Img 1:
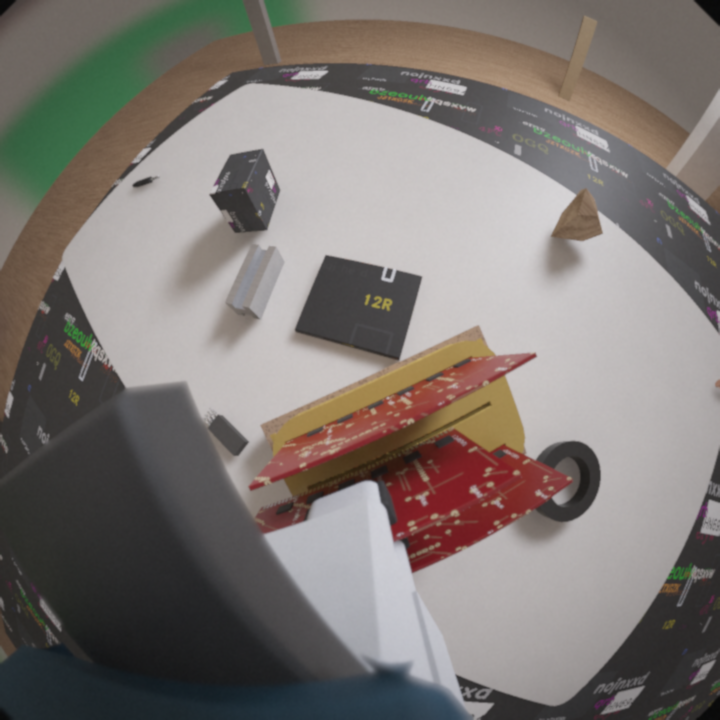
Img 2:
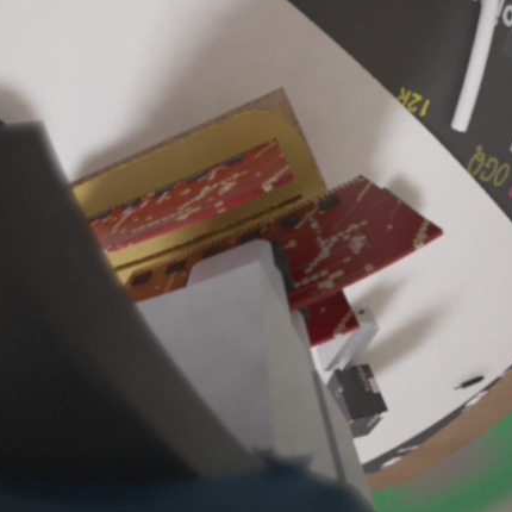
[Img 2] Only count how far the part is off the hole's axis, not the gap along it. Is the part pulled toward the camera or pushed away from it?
pulled

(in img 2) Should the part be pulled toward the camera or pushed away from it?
pushed

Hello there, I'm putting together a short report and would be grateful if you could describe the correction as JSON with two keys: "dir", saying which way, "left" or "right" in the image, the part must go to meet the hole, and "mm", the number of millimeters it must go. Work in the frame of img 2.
{"dir": "left", "mm": 19.3}

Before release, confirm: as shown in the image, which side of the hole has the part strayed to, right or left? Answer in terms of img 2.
Right
